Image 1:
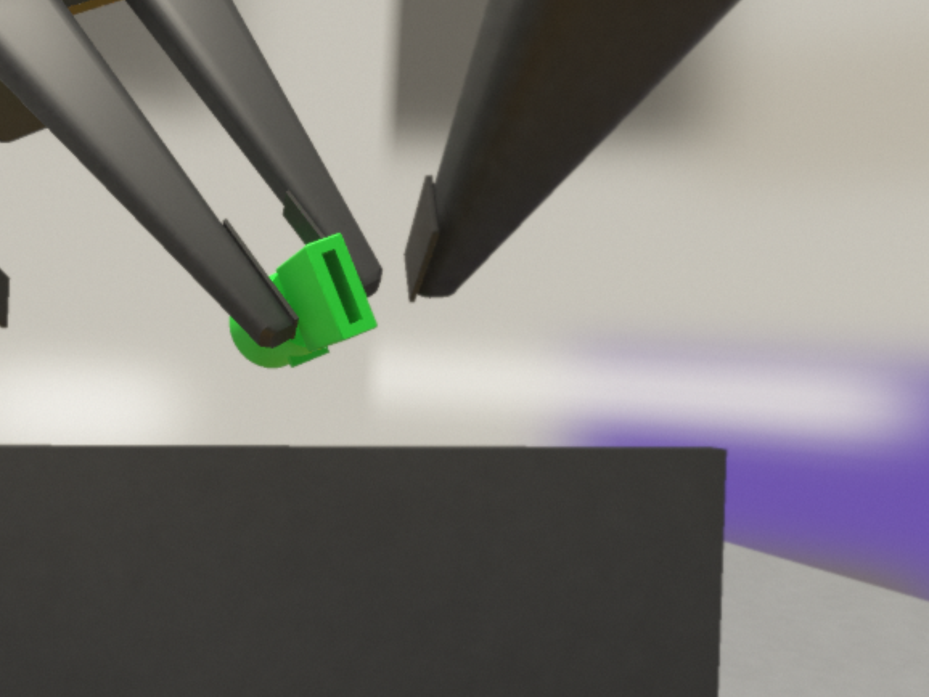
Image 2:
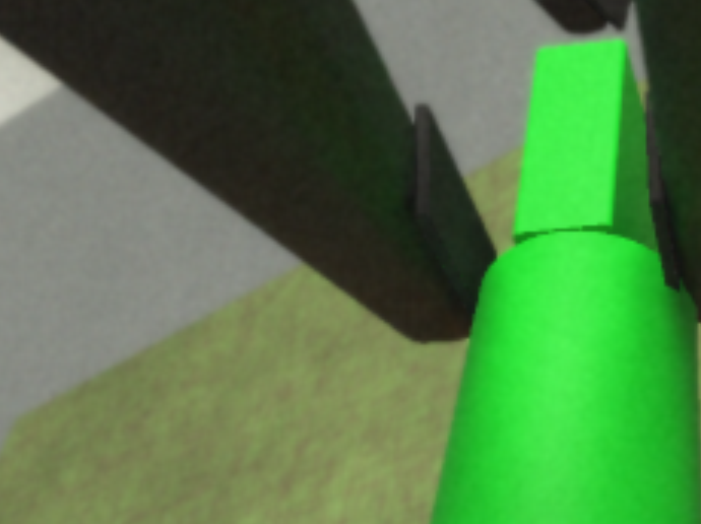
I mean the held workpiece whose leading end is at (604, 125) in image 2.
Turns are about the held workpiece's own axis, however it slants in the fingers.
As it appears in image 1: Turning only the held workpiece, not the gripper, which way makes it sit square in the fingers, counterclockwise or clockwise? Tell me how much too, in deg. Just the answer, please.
counterclockwise, 6°
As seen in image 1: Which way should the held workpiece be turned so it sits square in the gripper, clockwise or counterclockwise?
counterclockwise
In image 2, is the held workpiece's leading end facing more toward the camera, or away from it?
away
